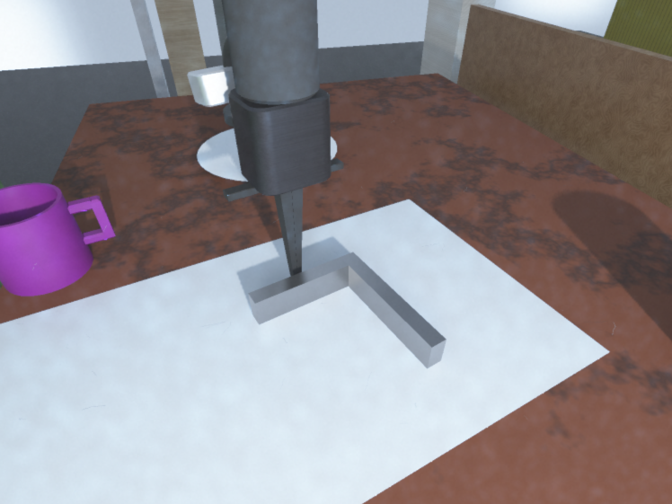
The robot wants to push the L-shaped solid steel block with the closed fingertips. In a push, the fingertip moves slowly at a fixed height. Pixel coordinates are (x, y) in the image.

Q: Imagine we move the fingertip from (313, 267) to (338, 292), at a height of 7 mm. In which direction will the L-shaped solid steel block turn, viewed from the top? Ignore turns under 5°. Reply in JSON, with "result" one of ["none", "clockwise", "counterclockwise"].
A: {"result": "none"}
